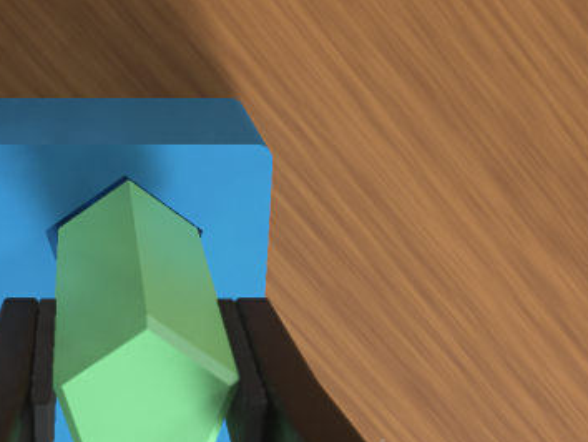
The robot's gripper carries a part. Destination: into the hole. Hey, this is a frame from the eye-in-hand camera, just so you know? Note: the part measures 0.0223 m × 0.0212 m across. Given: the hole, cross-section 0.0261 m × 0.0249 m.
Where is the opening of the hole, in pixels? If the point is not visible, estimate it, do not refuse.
(123, 255)
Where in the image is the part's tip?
(127, 247)
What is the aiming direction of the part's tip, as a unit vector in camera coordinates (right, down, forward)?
[0.00, -0.36, 0.93]
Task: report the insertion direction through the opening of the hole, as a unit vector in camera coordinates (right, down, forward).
[0.00, -0.36, 0.93]
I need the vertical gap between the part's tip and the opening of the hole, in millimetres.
4 mm
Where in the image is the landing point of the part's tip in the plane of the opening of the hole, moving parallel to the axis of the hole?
(126, 239)
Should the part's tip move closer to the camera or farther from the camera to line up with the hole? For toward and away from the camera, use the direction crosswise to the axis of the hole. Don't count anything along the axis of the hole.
Farther
